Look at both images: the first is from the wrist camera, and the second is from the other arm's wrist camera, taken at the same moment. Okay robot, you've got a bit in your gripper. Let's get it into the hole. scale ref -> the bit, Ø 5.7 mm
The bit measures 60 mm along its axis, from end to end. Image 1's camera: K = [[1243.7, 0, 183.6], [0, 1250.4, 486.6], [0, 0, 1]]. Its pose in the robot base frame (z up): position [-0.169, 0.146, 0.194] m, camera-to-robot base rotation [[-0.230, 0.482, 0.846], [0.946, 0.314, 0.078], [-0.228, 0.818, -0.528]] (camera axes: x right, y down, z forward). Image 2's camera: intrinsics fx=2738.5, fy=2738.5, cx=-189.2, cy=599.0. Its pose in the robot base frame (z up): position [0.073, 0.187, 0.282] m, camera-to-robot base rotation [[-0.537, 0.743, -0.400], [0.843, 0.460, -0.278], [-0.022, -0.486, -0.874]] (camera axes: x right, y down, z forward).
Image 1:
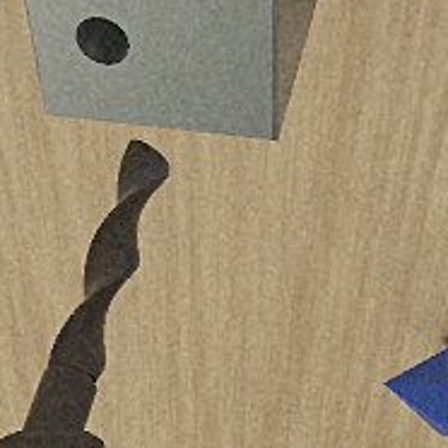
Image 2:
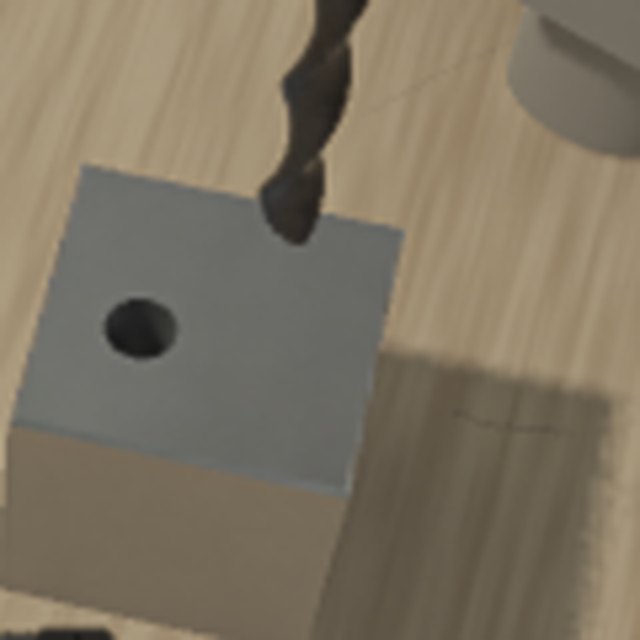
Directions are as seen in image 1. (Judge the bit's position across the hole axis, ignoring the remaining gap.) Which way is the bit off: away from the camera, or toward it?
toward
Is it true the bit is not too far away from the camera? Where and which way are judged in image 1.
Yes
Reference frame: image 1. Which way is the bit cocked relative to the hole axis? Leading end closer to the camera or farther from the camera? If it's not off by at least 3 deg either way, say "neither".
neither
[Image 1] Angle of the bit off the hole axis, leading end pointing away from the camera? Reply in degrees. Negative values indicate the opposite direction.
1
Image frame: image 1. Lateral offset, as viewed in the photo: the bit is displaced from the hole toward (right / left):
Right
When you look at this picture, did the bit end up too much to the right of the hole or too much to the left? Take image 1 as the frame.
right
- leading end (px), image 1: (149, 155)
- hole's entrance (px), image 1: (102, 41)
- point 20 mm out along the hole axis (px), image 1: (56, 152)
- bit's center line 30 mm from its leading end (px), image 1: (78, 357)
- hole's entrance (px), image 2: (141, 328)
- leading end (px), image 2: (284, 223)
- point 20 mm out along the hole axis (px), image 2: (160, 196)
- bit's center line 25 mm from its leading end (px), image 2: (328, 27)
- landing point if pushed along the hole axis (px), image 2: (257, 349)
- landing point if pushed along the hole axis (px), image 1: (188, 47)
